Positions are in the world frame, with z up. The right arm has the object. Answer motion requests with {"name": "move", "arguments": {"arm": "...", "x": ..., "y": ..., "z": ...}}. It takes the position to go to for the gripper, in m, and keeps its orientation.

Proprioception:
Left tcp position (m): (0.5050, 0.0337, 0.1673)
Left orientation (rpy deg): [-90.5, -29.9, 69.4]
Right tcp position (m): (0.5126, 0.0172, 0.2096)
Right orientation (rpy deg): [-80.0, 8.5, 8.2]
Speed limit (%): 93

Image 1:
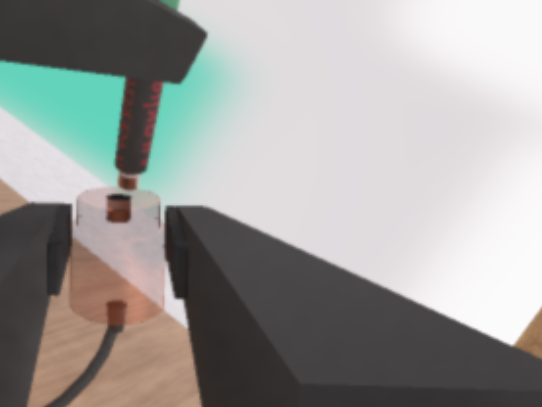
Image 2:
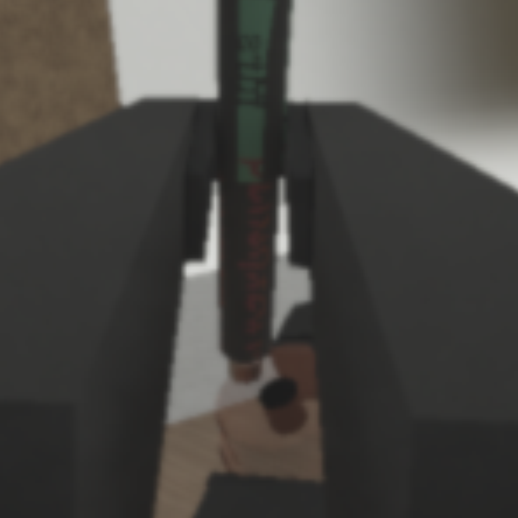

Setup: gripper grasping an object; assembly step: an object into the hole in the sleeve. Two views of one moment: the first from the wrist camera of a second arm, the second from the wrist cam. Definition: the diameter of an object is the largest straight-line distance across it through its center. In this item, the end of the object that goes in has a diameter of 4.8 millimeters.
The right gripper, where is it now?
(0.5126, 0.0172, 0.2096)

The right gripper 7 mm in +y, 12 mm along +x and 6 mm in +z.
{"name": "move", "arguments": {"arm": "right", "x": 0.5246, "y": 0.0242, "z": 0.2156}}
